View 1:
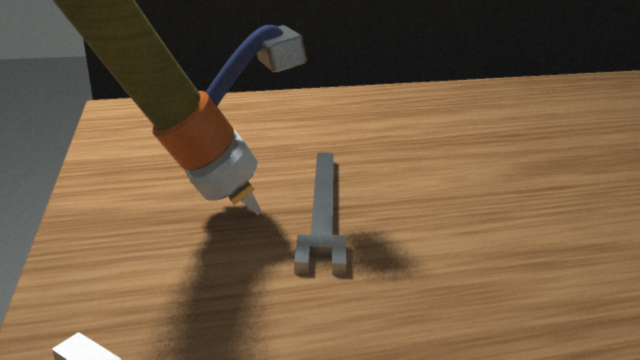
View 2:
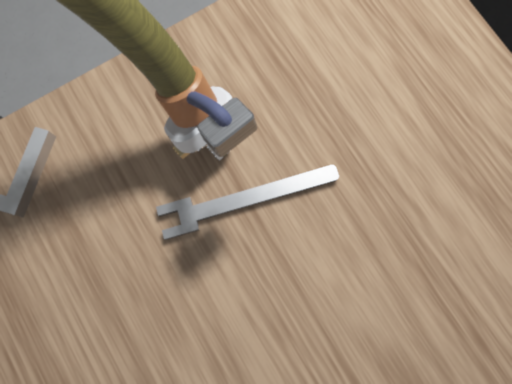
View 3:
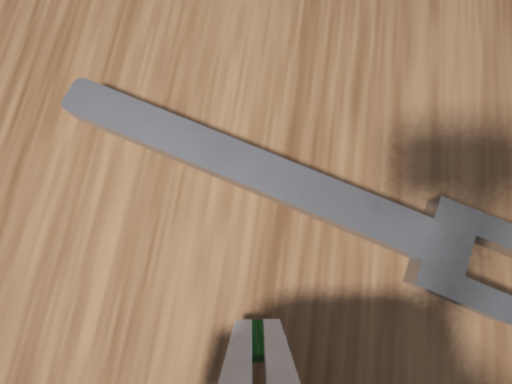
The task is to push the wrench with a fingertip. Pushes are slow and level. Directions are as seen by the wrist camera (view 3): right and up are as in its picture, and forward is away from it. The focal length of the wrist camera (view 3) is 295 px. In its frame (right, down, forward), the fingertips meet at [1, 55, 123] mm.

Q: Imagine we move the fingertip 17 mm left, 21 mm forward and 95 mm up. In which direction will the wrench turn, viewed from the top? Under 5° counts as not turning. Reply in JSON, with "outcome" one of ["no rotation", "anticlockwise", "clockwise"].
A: {"outcome": "clockwise"}
